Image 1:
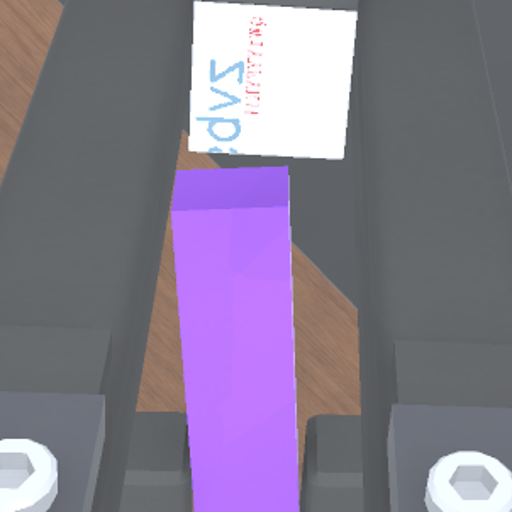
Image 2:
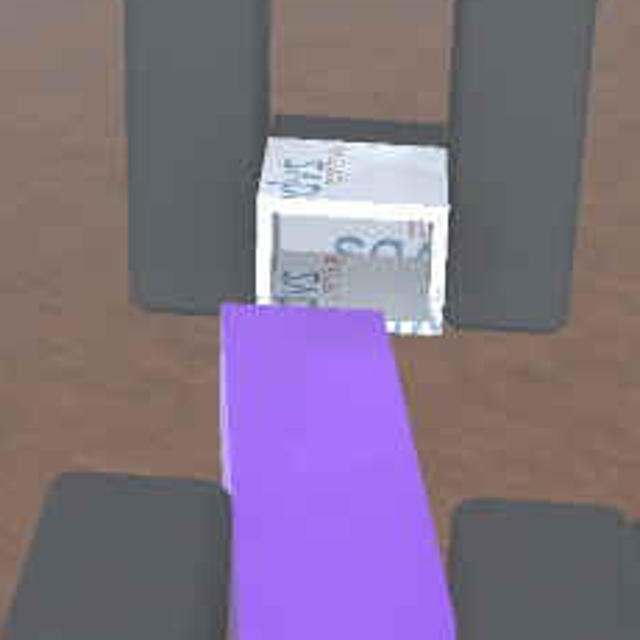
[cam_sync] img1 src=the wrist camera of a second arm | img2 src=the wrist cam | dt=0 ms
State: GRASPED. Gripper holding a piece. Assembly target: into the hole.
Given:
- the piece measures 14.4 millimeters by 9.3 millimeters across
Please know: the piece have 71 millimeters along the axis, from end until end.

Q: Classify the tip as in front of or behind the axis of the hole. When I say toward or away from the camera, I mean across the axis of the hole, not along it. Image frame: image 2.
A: Behind
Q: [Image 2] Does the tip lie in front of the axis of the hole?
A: No
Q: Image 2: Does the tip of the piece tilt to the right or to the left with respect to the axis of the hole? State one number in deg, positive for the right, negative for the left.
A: -5
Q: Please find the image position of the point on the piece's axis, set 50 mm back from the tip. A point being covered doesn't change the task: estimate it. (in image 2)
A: (335, 613)
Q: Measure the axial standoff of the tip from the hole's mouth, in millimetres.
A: 11.7 mm
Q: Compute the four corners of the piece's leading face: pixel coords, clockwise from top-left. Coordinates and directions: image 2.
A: (221, 303), (382, 310), (376, 405), (219, 400)
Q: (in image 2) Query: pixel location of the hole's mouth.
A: (351, 268)
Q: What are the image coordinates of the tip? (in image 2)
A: (300, 355)
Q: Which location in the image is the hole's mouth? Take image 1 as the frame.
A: (268, 128)
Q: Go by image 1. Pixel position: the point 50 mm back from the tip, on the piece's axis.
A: (247, 483)
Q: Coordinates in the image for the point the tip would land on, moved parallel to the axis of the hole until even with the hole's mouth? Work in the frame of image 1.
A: (235, 108)
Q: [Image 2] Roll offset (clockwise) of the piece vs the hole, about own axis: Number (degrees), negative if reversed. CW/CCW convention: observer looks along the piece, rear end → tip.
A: 1
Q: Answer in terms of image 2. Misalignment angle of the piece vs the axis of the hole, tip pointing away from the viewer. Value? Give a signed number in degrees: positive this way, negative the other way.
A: 1
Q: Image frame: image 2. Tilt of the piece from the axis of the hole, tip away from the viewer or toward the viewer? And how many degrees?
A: Away, 1 degree
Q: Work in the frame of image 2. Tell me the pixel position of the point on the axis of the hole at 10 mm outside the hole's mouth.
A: (348, 306)
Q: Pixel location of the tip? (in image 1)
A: (231, 188)
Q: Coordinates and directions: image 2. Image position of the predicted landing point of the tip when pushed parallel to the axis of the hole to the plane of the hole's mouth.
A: (305, 309)
